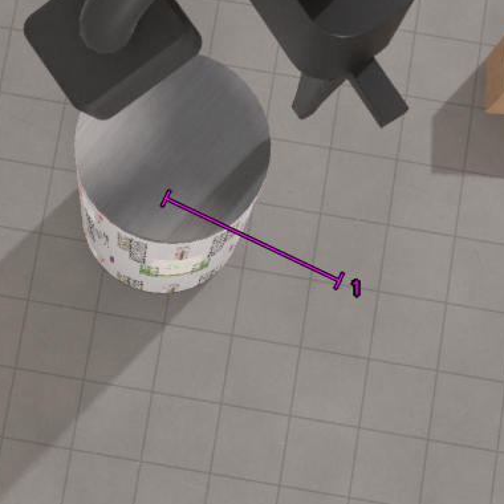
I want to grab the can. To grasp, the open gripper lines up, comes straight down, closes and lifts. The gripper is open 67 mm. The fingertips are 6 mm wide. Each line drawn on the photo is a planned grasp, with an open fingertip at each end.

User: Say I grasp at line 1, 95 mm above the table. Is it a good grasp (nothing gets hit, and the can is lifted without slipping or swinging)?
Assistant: No
